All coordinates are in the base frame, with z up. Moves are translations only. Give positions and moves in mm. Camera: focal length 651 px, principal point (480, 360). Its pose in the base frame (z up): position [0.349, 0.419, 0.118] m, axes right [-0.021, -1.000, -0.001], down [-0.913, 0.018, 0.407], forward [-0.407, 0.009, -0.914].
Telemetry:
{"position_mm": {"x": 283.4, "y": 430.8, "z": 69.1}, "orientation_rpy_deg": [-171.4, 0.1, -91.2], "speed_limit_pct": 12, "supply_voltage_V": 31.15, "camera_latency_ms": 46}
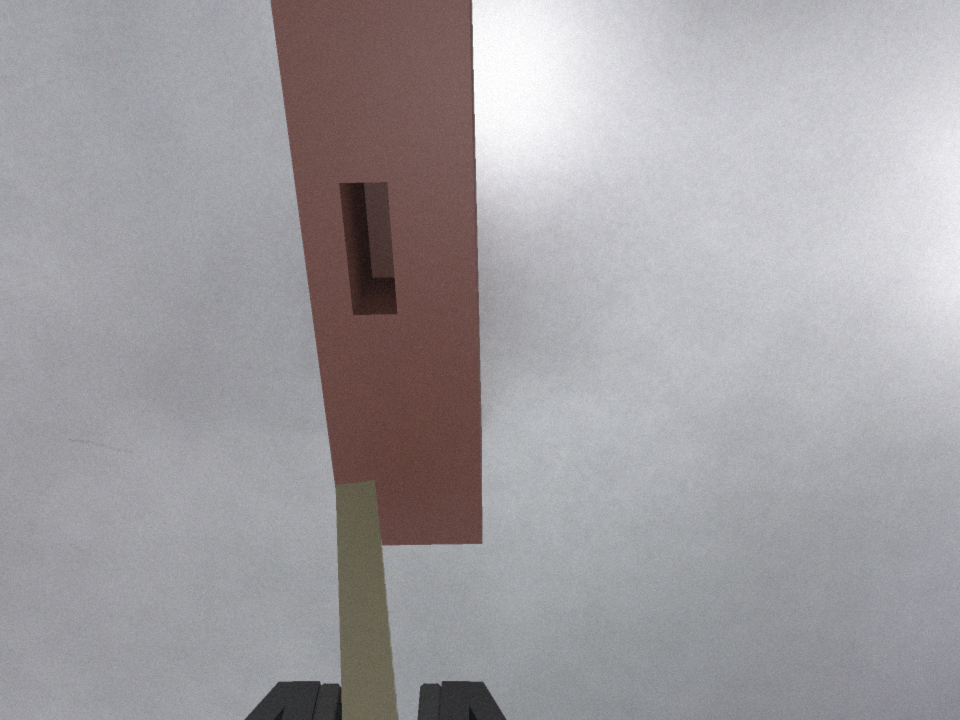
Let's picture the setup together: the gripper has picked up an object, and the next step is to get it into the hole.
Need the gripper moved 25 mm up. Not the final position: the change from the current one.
{"x": 0.0, "y": 0.0, "z": 25.0}
